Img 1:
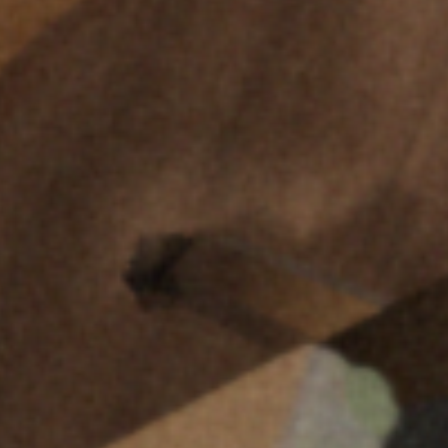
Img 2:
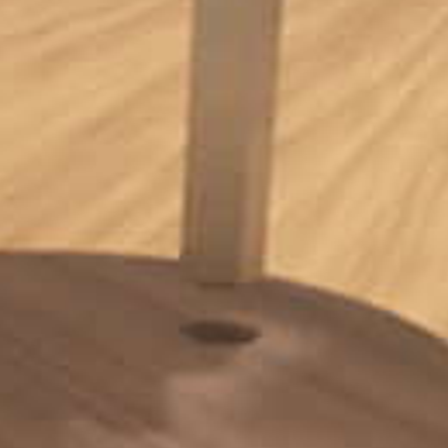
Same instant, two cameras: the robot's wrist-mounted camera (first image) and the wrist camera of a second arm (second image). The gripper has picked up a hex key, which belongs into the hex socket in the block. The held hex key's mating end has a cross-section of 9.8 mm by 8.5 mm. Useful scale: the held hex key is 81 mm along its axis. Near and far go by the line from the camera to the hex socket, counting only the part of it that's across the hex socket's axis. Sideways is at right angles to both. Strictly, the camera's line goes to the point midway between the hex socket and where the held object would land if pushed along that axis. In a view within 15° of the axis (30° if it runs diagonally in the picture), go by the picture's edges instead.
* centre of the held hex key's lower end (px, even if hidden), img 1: (211, 272)
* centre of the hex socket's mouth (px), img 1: (165, 272)
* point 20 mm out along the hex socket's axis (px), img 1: (236, 301)
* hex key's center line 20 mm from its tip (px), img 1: (287, 306)
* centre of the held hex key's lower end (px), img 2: (221, 278)
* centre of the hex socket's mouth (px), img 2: (220, 330)
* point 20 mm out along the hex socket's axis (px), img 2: (232, 163)
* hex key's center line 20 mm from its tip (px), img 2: (231, 104)
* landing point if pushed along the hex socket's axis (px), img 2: (217, 337)
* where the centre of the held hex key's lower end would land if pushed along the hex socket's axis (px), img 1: (187, 262)
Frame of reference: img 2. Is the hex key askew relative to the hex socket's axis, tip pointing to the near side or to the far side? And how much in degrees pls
1° to the near side
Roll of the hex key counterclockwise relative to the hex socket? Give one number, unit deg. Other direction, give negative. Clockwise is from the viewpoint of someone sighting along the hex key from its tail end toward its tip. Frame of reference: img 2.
-14
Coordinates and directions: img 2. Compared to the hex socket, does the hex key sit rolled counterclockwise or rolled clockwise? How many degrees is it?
14° clockwise
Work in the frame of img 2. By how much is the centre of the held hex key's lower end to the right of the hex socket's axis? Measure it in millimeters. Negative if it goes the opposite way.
0
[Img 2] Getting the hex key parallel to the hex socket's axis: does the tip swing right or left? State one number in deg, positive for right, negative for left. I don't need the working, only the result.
-1
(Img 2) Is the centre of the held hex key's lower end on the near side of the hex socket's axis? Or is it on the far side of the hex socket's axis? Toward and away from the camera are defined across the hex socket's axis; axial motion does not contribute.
near side
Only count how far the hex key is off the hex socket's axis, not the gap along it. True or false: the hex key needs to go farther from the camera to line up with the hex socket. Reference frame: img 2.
True
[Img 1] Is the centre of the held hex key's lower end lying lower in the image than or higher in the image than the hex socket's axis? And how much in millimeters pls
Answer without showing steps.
2 mm higher
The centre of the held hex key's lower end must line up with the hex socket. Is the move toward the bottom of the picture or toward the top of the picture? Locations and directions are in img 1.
down
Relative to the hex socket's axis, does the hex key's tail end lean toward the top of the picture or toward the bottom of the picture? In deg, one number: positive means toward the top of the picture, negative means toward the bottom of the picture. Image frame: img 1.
-1
